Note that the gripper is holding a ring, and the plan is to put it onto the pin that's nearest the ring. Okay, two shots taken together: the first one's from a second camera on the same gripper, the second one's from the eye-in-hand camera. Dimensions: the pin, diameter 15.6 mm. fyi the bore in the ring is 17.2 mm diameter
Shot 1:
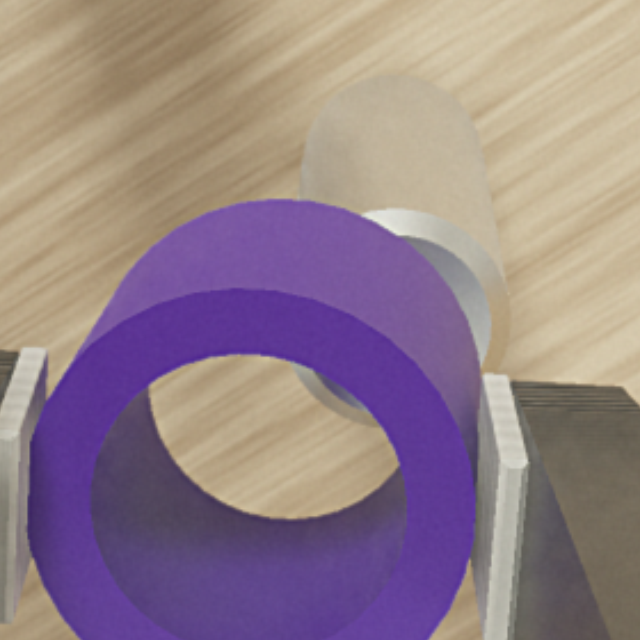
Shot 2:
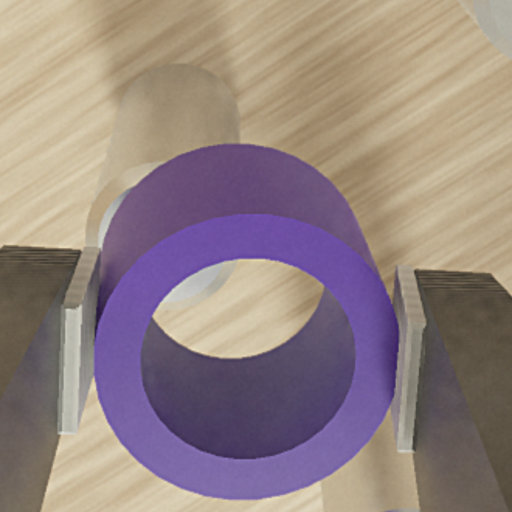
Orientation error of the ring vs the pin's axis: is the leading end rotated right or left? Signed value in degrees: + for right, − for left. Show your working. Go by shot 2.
Leading end at [233, 270]
20 mm back along its center line: [248, 355]
If it were straight, that would be at [233, 353]
The difference has a component of 14.6 px right
At about 12.47 px/mm, that's 14.6 / 12.47 = 1.2 mm
Its back end leans asin(1.2 / 20) = 3° that way, so its leading end points left
So: -3
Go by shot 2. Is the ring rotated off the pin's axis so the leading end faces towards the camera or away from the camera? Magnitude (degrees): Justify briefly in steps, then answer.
If it were straight, the ring would be seen about 19° from end-on
It's seen about 20° from end-on
Its back end leans 20 - 19 = 1° away from the camera, so its leading end points towards the camera
So: Towards, 1 deg
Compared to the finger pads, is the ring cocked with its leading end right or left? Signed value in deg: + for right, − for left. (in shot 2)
-5
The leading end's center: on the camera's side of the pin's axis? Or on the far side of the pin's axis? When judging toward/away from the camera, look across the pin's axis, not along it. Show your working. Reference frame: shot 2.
Shot 2: leading end at [233, 270], pin at [163, 241]
Shot 1: leading end at [286, 388], pin at [395, 326]
Let g be the gap along the axis, d the offset away from shot 2's camera, and s the offset to the right in shot 2
s ≈ 6.8 mm
In shot 2 it looks 1.9 mm out along the axis: 0.31 g + 0.95 d - 0.06 s = 1.9
In shot 1 it looks 3.8 mm out along the axis: 0.29 g - 0.95 d - 0.1 s = 3.8
Solving: g = 11.3 mm, d = -1.3 mm
So: Camera's side
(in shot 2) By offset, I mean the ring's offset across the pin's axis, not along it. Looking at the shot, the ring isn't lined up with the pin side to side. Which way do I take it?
Left
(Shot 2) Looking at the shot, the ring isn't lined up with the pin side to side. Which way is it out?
Right
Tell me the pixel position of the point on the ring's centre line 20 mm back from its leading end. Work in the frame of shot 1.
[250, 501]
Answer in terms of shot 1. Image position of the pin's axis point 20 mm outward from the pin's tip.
[397, 426]
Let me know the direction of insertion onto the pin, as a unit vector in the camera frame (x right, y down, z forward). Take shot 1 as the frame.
[0.00, -0.24, 0.97]
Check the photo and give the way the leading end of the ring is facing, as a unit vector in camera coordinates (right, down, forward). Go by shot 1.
[0.06, -0.22, 0.97]
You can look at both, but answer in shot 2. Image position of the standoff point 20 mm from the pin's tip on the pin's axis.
[153, 313]
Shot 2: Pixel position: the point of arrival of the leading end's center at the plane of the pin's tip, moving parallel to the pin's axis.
[233, 234]
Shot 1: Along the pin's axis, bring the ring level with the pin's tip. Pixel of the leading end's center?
[292, 335]
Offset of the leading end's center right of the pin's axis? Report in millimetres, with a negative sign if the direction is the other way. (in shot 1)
-6.9
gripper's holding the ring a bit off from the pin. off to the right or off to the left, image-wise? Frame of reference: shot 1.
to the left
